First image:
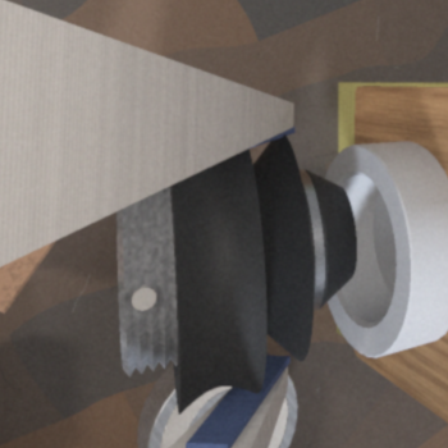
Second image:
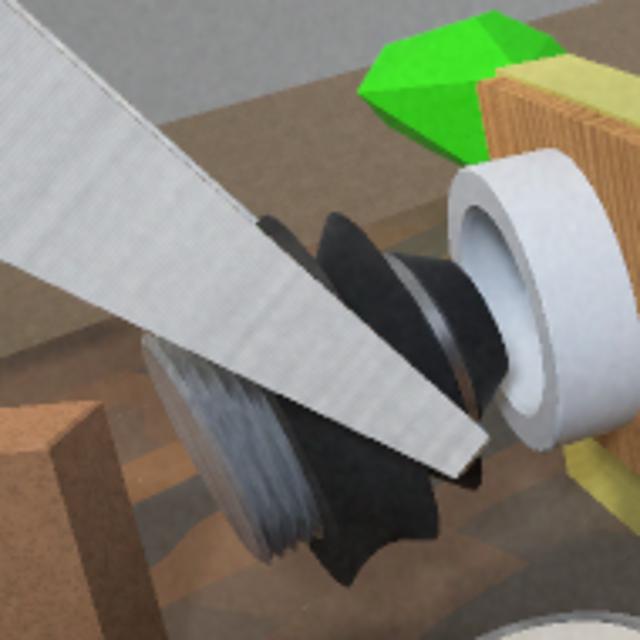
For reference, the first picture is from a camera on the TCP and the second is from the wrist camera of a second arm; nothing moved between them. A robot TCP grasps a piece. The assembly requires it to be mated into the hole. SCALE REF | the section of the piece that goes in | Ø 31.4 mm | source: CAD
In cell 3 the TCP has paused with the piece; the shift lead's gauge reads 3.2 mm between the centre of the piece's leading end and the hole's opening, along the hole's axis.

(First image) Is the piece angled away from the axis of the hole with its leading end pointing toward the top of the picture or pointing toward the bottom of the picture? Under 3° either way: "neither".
neither
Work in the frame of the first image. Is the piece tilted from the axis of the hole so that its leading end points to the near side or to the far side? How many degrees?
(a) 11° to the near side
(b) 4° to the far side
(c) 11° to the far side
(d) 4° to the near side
a
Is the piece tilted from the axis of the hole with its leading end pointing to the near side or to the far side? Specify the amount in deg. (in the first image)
near side, 11°
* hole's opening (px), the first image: (358, 247)
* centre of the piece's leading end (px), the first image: (343, 231)
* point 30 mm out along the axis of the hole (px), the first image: (231, 269)
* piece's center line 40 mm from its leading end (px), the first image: (159, 264)
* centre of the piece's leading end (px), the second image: (475, 317)
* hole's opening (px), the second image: (500, 311)
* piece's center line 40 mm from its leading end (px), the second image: (245, 431)
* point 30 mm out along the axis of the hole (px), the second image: (316, 361)
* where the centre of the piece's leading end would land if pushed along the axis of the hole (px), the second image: (493, 312)
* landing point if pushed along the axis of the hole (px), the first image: (355, 229)
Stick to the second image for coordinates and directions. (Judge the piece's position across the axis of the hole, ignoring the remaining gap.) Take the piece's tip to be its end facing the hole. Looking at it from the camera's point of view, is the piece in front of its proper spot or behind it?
behind
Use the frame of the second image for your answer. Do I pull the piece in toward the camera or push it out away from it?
Pull it in toward the camera, 4.1 mm.
